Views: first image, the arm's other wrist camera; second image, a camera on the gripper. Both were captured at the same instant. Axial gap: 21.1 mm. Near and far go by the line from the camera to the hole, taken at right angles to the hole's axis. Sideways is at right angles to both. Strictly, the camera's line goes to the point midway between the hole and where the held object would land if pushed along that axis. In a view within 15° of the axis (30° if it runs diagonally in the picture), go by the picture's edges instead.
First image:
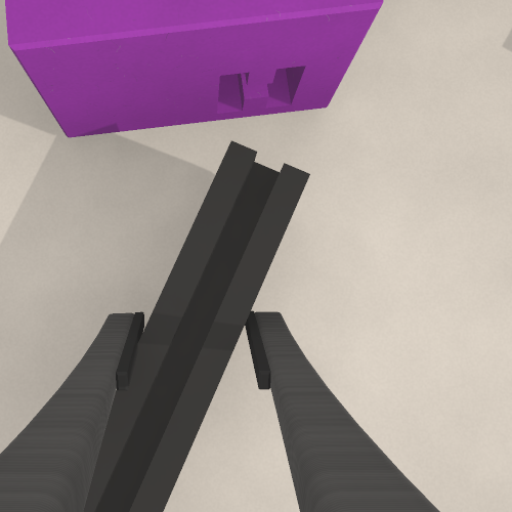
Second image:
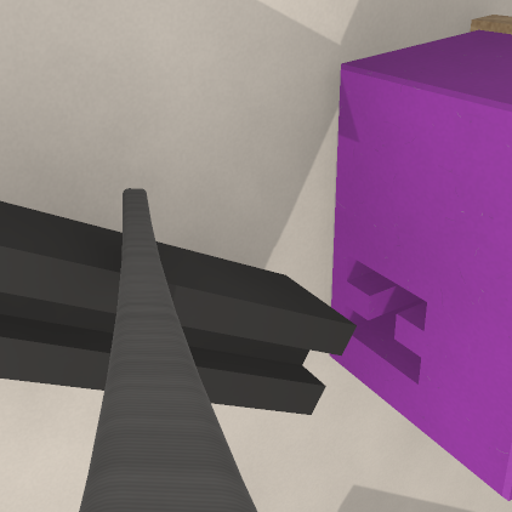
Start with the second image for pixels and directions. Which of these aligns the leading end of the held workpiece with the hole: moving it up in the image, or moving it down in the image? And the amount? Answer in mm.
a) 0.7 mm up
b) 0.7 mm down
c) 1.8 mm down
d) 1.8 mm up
c
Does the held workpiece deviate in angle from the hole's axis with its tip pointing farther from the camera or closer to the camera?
farther
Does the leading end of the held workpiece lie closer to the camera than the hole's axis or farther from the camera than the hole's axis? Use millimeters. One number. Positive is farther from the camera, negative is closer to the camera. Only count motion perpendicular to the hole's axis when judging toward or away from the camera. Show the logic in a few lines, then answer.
The second image: tip at (298, 341), hole at (381, 317)
The first image: tip at (265, 171), hole at (258, 91)
Let g be the gap along the axis, d the offset away from the second image's camera, and s the offset downward in the second image
s ≈ -1.8 mm
In the second image it looks 17.1 mm out along the axis: 0.8 g + 0.61 d = 17.1
In the first image it looks -1.1 mm across the axis (right is positive): 0.6 d + 0.8 s = -1.1
Solving: g = 20.9 mm, d = 0.6 mm
Answer: +0.6
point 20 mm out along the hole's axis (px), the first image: (268, 164)
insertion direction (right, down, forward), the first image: [-0.12, -0.98, 0.13]
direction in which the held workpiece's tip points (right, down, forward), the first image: [0.41, -0.90, 0.12]
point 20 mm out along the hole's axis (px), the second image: (307, 347)
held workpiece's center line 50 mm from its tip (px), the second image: (101, 303)
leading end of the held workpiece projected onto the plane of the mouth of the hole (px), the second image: (375, 310)
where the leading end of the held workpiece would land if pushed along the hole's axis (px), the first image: (254, 95)
